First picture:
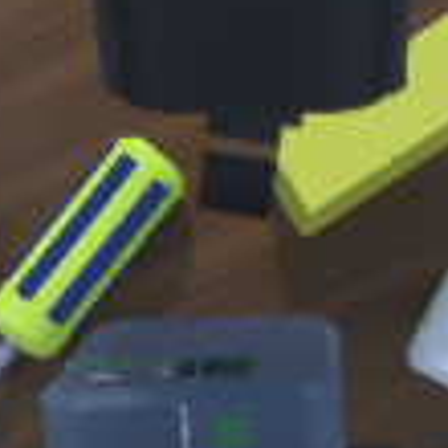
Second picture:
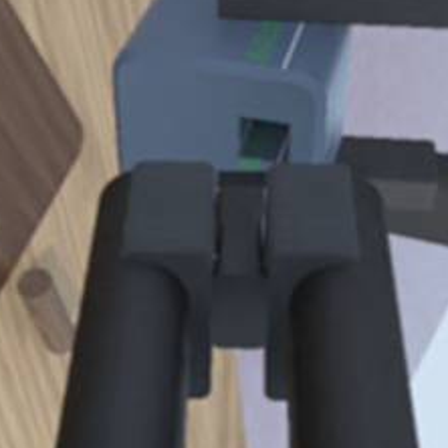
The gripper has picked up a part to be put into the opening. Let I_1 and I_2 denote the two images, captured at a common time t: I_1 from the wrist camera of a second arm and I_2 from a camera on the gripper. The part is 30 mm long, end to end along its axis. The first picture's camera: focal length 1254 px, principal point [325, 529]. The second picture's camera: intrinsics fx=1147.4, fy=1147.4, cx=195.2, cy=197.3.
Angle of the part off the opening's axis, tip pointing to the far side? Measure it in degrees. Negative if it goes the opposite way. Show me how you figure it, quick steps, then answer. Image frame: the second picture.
If it were straight, the part would be seen about 41° from end-on
It's seen about 27° from end-on
Its rear end leans 41 - 27 = 14° to the near side, so its tip points to the far side
So: 14
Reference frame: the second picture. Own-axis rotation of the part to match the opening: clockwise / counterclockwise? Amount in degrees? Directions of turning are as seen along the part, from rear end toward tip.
Clockwise, 1°
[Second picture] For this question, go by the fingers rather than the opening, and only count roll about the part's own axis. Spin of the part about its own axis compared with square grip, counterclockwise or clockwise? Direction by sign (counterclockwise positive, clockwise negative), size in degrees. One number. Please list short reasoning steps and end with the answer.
Across its tip, its midline runs from [217, 190] to [265, 191]
Square in the fingers, that would run from [217, 190] to [265, 191]
So it's rolled about 0°
So: 0
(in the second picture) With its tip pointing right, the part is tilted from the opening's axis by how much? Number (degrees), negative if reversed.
-9
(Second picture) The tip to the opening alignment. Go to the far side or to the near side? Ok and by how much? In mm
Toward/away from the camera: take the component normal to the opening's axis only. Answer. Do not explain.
Far side, 2.8 mm
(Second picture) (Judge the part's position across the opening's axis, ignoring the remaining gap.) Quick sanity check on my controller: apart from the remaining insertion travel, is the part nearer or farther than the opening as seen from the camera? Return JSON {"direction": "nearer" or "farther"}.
{"direction": "nearer"}
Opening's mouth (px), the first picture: [215, 366]
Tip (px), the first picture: [234, 202]
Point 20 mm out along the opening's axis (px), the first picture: [201, 152]
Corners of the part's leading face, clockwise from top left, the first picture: [201, 183], [271, 195], [269, 221], [196, 209]
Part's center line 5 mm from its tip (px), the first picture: [241, 148]
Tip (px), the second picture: [241, 191]
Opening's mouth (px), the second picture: [263, 141]
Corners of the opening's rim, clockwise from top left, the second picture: [239, 116], [289, 124], [287, 165], [238, 157]
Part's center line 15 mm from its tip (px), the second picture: [240, 246]
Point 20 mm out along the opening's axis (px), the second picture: [229, 226]
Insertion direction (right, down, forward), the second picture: [0.27, -0.61, 0.74]
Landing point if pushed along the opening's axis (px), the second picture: [267, 126]
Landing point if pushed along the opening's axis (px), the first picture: [244, 366]
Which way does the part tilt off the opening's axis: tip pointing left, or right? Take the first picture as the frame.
Left
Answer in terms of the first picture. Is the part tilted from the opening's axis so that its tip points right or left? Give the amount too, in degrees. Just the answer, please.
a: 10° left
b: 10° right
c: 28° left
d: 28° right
a
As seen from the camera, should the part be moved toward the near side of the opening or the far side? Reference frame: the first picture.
far
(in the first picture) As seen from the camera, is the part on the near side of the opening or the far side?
near
